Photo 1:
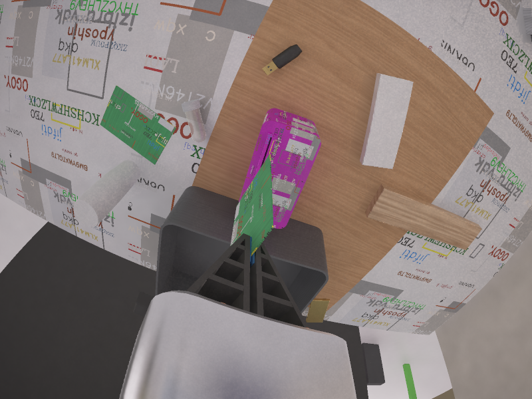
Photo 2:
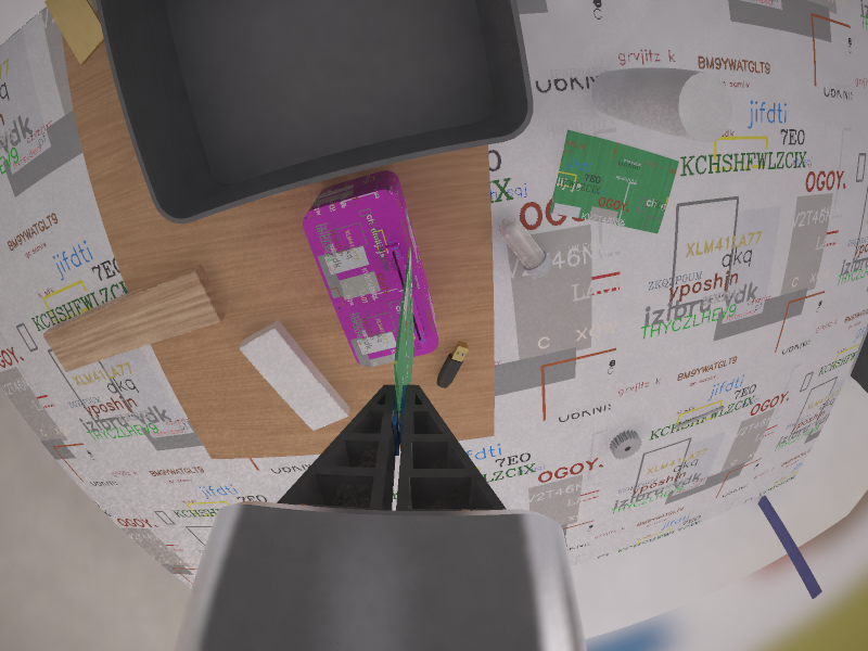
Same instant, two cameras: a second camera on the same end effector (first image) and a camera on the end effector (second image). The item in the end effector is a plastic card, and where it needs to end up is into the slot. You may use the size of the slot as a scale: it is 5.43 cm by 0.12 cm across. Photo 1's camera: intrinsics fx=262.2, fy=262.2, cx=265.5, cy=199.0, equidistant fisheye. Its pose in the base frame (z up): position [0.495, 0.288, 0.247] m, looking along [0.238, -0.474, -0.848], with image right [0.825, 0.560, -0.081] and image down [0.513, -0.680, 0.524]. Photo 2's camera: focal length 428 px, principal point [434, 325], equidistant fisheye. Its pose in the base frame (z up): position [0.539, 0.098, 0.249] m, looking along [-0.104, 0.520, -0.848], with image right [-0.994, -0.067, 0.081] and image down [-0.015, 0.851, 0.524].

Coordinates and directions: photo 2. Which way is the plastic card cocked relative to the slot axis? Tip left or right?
right
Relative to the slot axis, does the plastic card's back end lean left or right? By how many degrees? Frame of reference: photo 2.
left, 4.7°
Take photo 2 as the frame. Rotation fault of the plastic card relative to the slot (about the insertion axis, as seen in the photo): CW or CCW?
CW
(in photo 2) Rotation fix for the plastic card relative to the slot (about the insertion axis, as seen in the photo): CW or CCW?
CCW
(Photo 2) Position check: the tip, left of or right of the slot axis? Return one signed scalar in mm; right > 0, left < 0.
2.1
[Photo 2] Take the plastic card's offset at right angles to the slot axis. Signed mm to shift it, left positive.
2.1 mm
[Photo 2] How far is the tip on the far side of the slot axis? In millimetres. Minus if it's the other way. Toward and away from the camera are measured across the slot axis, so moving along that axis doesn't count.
-7.6
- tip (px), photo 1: [252, 181]
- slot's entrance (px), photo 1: [261, 167]
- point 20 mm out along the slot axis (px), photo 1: [258, 178]
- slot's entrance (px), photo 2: [407, 298]
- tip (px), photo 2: [411, 297]
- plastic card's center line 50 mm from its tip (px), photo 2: [405, 361]
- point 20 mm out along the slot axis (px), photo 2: [408, 317]
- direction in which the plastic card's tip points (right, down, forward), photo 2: [0.00, -0.54, 0.84]
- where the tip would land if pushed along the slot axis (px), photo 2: [410, 285]
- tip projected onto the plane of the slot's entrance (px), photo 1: [254, 173]
